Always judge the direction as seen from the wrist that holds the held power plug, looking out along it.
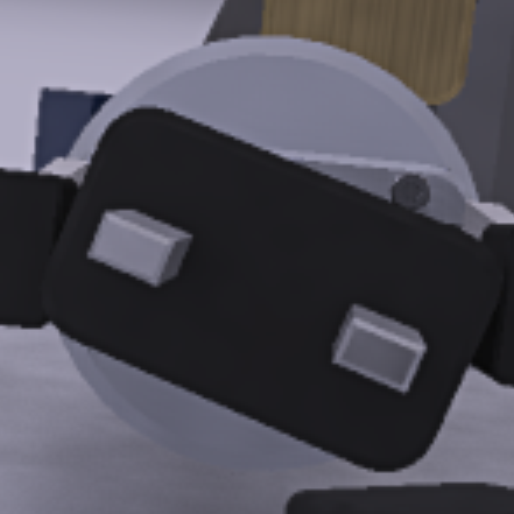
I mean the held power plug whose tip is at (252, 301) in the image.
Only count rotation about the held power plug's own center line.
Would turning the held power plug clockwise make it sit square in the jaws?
yes

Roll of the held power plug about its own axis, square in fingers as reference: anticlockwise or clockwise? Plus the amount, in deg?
16 deg anticlockwise
